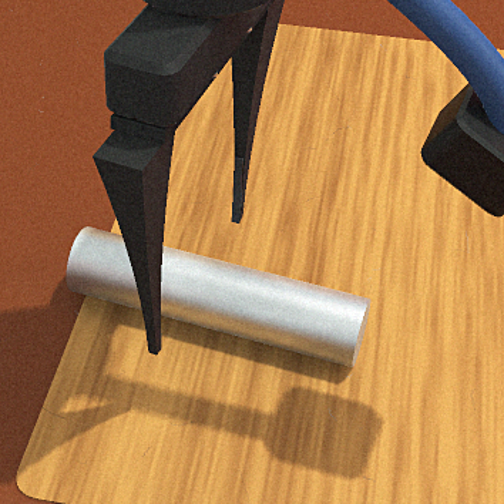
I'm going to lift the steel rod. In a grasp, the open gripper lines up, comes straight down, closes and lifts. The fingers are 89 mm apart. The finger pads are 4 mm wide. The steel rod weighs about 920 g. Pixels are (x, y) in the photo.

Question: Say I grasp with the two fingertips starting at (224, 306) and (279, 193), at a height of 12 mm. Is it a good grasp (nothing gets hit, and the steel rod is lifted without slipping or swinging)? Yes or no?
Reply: No
